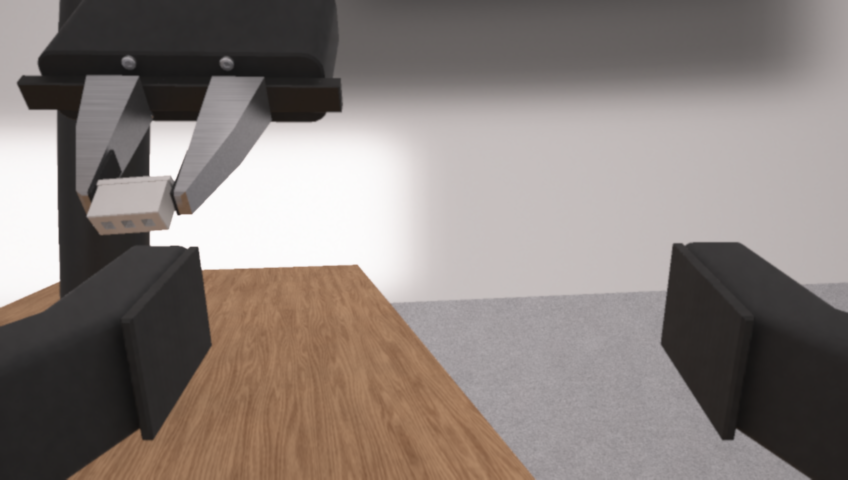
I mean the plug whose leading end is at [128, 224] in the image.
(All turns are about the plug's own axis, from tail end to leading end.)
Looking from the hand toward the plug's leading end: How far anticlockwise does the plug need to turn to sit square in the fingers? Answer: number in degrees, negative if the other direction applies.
6
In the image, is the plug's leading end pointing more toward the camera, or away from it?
toward
